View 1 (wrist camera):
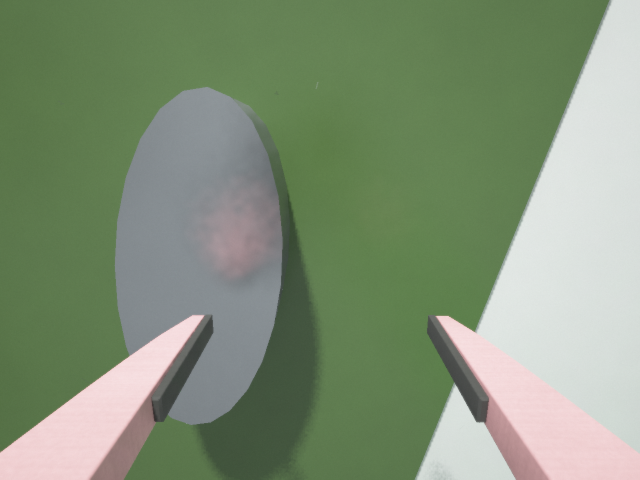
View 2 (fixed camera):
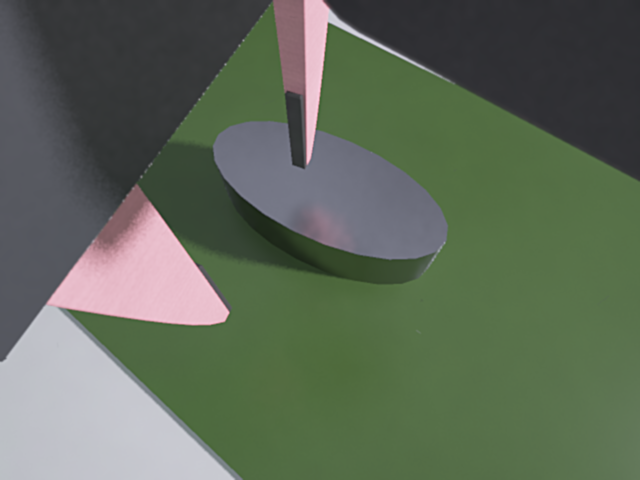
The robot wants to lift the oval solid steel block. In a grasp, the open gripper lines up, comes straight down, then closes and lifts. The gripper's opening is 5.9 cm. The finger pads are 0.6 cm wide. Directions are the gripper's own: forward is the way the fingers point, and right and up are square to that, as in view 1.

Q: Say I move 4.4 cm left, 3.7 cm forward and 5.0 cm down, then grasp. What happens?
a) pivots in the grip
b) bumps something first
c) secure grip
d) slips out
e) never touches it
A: d

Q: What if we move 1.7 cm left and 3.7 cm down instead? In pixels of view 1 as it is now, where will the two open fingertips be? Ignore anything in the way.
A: (166, 434) and (363, 435)

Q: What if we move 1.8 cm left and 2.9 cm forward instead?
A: (183, 284) and (352, 285)

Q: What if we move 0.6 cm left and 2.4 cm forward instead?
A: (215, 290) and (391, 290)

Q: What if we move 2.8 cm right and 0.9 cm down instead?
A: (316, 352) and (525, 352)

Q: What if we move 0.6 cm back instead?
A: (207, 333) and (433, 334)
